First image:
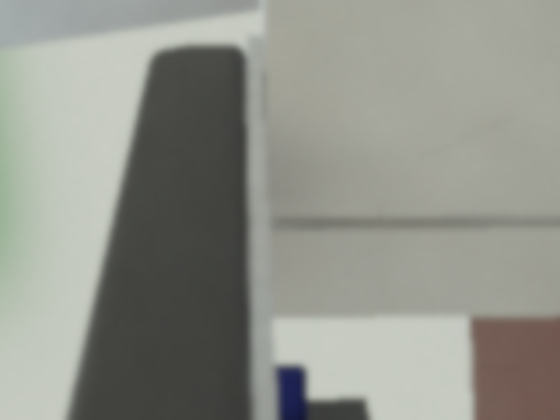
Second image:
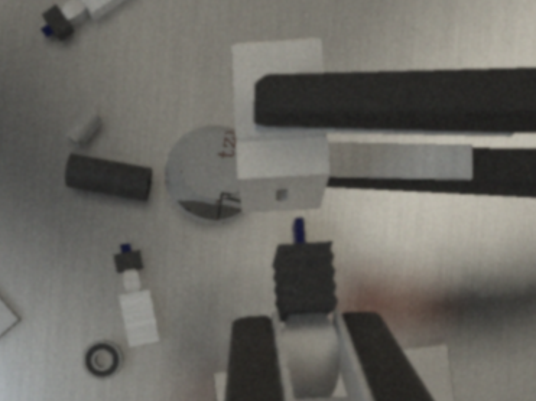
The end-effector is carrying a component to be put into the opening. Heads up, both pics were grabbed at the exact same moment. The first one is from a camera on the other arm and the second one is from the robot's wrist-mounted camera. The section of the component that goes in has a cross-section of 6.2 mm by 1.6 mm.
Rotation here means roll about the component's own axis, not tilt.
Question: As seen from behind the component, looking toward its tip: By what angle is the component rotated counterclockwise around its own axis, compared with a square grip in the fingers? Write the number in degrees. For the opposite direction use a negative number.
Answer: 0
